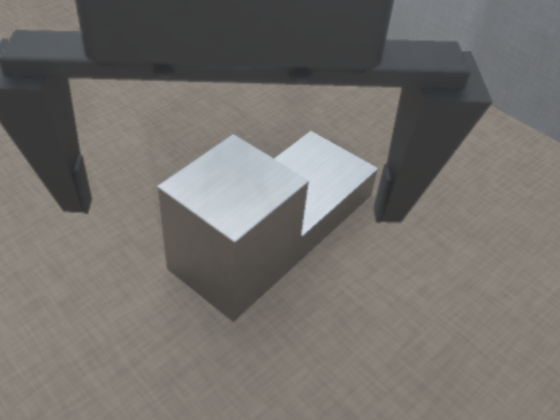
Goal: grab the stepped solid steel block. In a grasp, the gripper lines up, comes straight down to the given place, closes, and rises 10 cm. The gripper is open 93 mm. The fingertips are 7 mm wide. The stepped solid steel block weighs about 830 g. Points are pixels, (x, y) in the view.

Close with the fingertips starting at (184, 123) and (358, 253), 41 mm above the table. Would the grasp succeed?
Yes
